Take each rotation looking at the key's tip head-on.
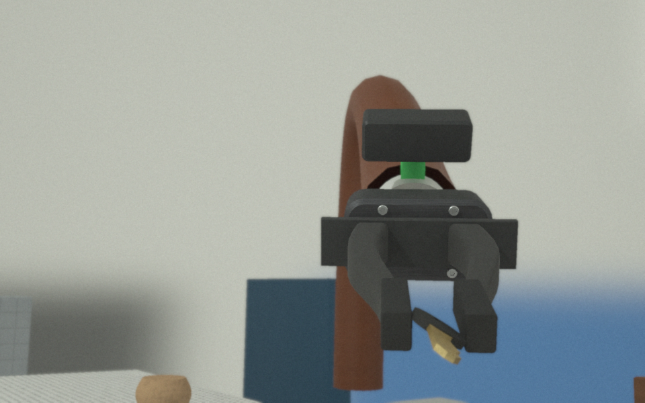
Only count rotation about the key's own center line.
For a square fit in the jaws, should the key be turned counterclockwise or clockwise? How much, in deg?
31° counterclockwise
